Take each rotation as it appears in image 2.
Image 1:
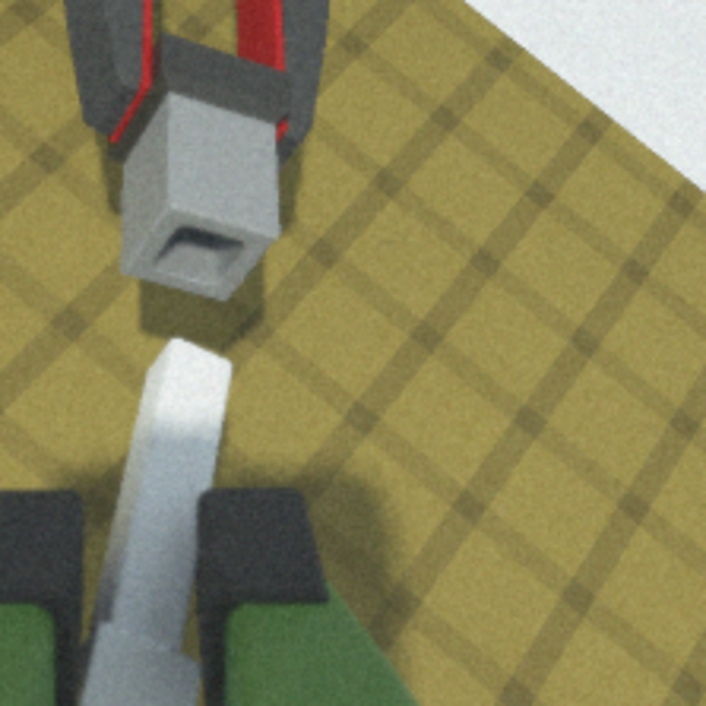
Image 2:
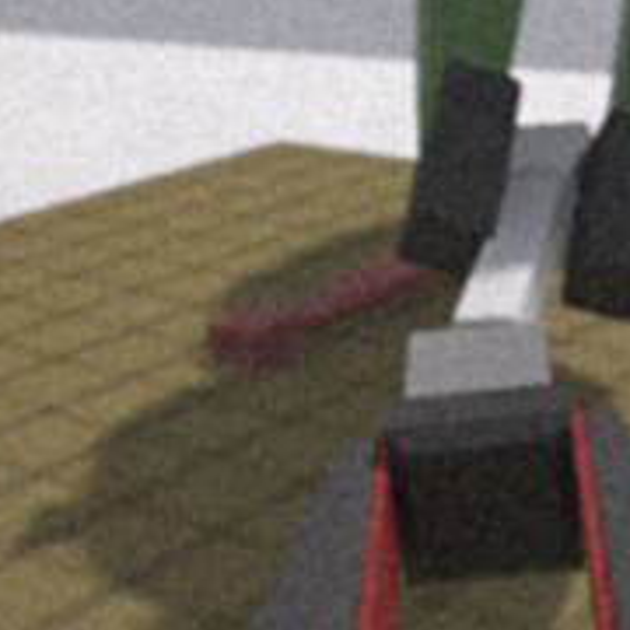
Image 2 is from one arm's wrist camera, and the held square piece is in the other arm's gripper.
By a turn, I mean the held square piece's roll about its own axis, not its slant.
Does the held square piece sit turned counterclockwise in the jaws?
yes
